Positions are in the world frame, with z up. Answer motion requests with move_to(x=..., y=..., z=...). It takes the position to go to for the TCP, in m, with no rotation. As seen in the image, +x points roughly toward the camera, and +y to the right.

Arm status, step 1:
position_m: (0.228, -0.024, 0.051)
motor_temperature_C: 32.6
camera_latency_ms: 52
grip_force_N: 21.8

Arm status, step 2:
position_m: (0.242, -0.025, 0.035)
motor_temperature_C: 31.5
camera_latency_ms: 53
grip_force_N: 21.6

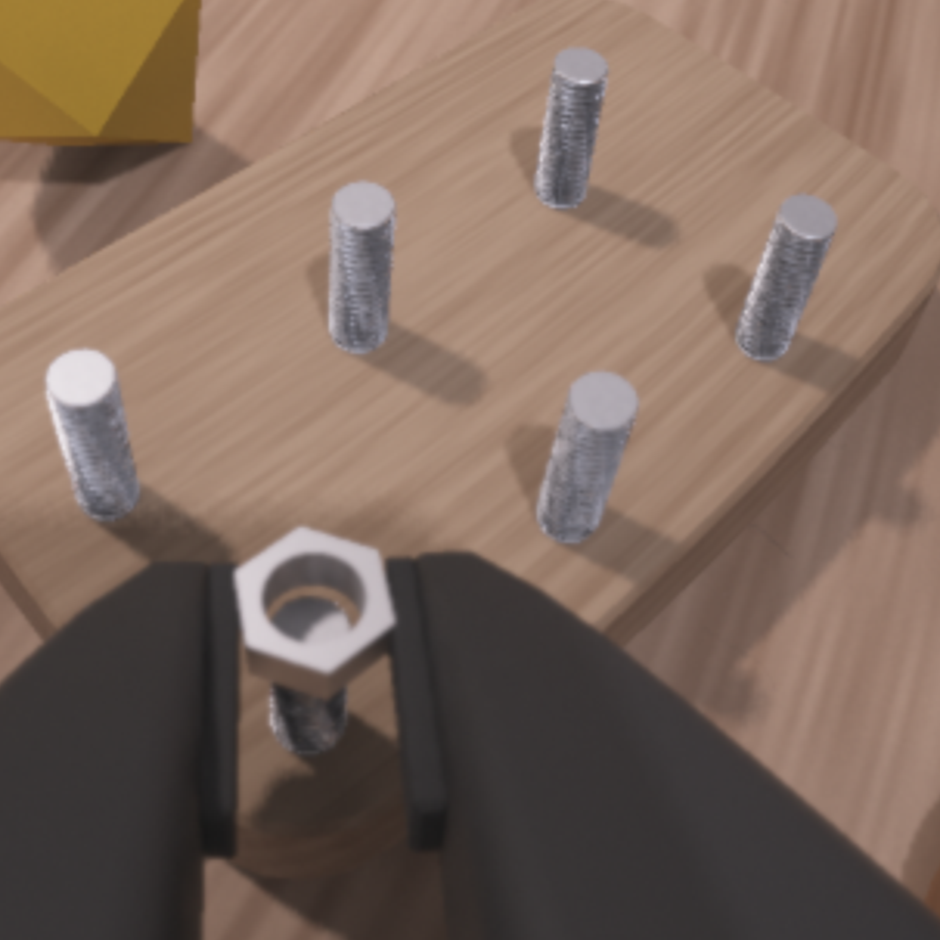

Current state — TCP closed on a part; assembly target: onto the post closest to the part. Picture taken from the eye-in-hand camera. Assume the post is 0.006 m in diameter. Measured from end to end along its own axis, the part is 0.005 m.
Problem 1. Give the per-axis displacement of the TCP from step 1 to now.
(0.014, -0.001, -0.016)
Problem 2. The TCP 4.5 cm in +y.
move_to(x=0.242, y=0.020, z=0.035)
